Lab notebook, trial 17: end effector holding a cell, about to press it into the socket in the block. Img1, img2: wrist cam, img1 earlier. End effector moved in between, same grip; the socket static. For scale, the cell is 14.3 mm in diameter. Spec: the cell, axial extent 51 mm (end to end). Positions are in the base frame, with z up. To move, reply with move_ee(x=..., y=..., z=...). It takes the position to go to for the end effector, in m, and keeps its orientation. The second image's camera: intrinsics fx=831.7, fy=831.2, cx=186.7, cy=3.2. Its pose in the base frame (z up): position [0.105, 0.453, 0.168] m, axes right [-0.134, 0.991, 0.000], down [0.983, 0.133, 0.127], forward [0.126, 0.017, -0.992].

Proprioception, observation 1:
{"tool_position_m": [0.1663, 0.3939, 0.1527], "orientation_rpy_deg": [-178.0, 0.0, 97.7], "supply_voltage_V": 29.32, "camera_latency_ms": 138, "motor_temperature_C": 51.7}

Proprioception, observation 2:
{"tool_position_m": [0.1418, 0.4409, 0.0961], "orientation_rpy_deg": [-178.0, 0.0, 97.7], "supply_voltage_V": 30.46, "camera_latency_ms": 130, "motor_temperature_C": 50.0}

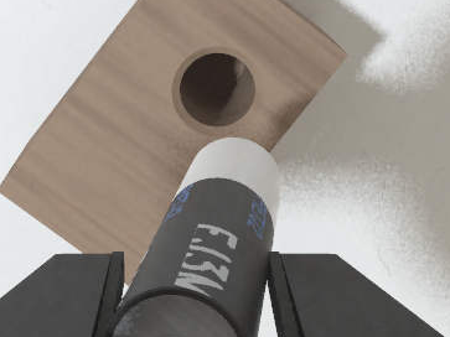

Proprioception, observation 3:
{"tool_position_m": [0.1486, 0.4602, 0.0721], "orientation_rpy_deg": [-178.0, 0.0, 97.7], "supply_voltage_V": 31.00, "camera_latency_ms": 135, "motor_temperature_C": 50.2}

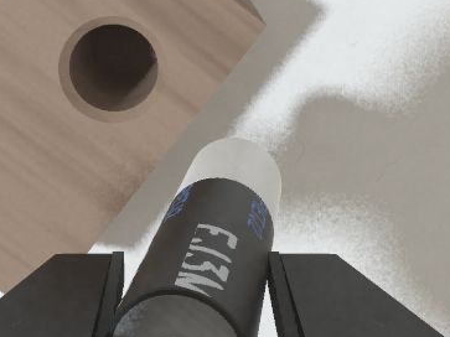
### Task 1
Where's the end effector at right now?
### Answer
[0.1486, 0.4602, 0.0721]
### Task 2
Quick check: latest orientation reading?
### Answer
[-178.0, 0.0, 97.7]
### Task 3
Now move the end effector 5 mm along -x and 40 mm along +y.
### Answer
move_ee(x=0.1436, y=0.5002, z=0.0721)
